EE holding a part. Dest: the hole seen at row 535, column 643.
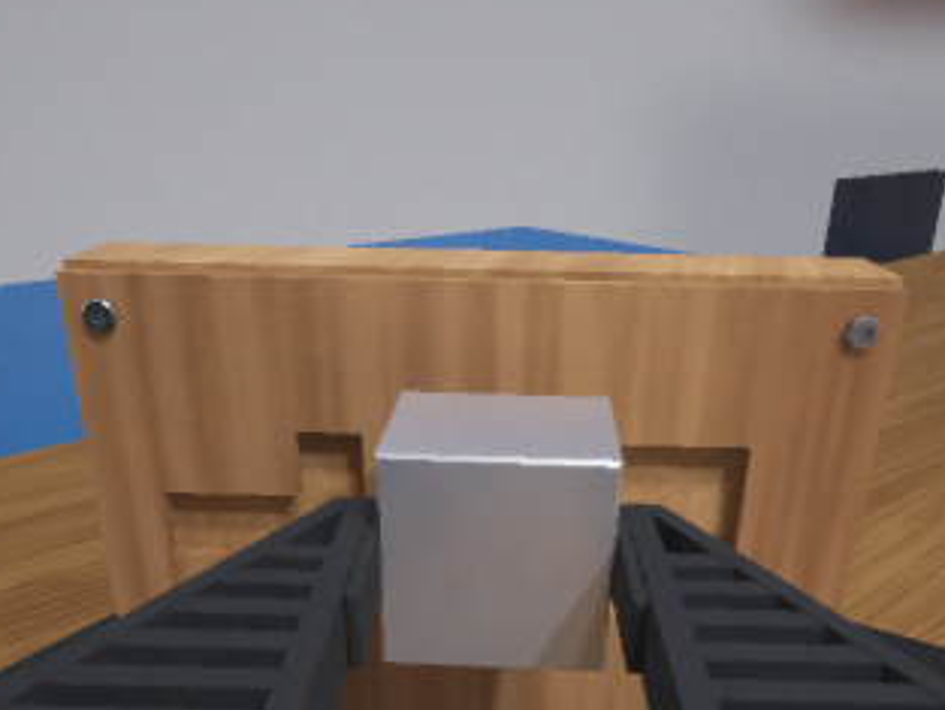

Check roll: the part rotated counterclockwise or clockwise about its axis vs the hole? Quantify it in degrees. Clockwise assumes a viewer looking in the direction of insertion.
0°

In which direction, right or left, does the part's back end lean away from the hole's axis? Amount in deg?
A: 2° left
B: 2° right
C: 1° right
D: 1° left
A

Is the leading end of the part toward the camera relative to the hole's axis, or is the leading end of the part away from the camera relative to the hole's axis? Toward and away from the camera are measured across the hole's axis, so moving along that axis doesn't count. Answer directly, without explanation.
toward

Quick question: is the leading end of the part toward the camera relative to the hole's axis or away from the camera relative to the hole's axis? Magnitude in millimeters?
toward, 18 mm
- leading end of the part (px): (503, 489)
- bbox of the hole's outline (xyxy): [545, 443, 751, 618]
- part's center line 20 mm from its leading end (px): (496, 557)
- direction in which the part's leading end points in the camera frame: [0.05, -0.45, 0.89]
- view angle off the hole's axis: 26°
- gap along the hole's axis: 16 mm
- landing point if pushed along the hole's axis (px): (503, 447)
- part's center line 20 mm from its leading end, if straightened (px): (502, 557)
